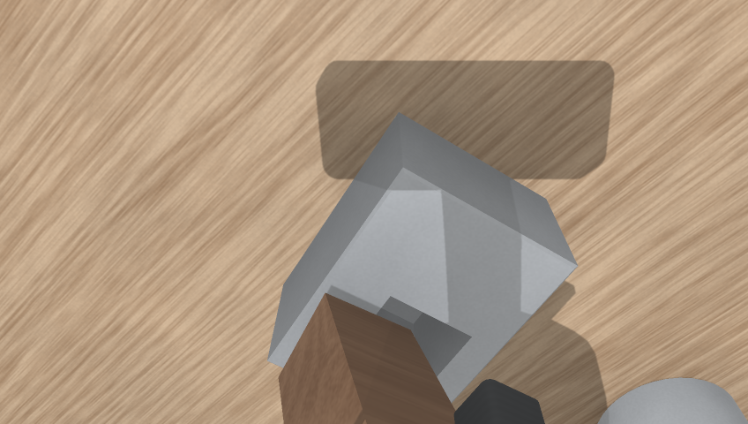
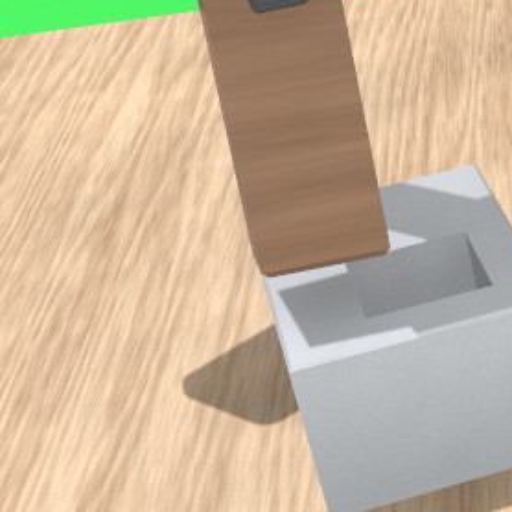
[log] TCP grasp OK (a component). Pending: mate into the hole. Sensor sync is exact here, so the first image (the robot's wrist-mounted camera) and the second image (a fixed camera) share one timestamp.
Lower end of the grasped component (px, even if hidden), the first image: (344, 350)
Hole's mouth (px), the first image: (405, 348)
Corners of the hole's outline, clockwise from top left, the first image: (390, 295), (472, 336), (418, 396), (340, 360)
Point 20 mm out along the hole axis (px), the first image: (408, 413)
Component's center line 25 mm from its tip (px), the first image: (365, 415)
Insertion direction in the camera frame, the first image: [0.00, -0.49, 0.87]
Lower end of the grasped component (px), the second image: (321, 257)
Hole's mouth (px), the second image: (417, 273)
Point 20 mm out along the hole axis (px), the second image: (394, 174)
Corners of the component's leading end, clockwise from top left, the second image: (261, 260), (369, 239), (384, 255), (269, 278)
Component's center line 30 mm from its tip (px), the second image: (286, 86)
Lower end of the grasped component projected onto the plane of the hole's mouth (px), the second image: (332, 299)
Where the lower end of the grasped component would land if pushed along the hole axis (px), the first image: (346, 325)
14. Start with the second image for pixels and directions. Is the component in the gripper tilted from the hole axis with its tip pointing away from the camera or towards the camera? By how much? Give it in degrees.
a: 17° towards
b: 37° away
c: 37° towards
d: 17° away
a
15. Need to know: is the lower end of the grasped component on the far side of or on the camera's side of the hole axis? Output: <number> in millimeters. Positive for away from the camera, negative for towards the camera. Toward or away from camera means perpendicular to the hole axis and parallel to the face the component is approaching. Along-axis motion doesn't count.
-2.3
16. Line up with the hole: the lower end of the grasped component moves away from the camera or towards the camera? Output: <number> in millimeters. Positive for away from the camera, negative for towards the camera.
+2.3
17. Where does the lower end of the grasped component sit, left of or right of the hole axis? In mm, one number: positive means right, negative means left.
-15.4
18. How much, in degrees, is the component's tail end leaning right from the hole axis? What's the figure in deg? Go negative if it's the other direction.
+2
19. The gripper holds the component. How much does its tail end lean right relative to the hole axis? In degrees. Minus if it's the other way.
+2
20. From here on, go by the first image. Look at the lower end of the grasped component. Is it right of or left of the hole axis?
Left
